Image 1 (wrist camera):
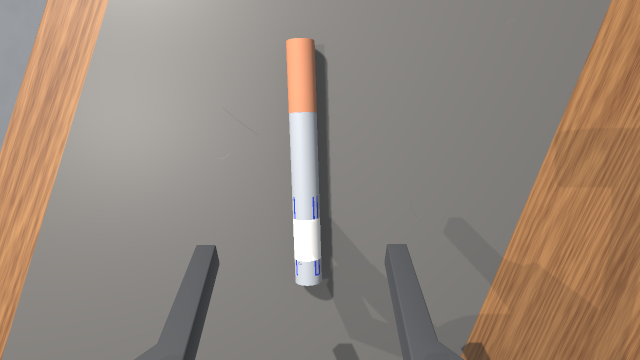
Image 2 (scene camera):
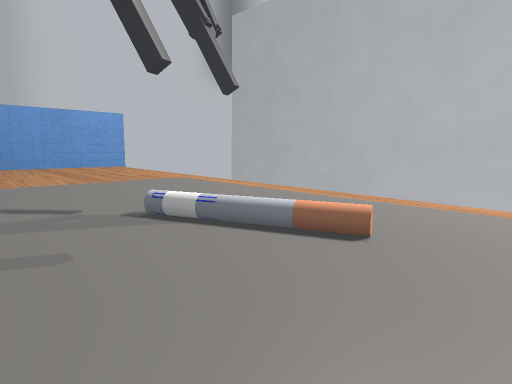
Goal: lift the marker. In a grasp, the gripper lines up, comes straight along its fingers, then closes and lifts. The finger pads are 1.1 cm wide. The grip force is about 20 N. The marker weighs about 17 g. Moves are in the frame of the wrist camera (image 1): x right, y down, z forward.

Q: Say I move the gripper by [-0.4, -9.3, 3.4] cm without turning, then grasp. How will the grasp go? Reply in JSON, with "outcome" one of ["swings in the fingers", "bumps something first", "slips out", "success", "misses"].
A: {"outcome": "misses"}
